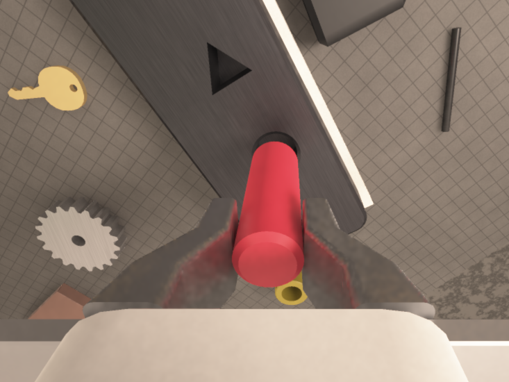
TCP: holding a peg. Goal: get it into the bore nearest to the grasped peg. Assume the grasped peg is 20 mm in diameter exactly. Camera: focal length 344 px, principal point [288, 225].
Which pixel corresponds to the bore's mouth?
[276, 155]

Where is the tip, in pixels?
[274, 161]

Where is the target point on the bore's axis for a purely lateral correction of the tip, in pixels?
[275, 169]

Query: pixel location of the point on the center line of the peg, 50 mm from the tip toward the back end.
[270, 224]

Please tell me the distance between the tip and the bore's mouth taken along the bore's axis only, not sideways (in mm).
16 mm

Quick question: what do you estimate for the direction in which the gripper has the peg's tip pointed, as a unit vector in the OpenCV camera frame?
[0.00, -0.56, 0.83]

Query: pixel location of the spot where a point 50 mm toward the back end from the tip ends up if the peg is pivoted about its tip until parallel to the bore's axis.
[270, 224]

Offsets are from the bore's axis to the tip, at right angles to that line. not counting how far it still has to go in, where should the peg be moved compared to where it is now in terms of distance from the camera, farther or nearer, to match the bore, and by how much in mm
farther, 4 mm

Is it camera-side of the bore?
Yes.

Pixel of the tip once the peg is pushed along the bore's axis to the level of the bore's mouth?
[275, 148]

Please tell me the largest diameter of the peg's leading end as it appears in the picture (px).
36 px

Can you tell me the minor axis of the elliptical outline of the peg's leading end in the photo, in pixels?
33 px
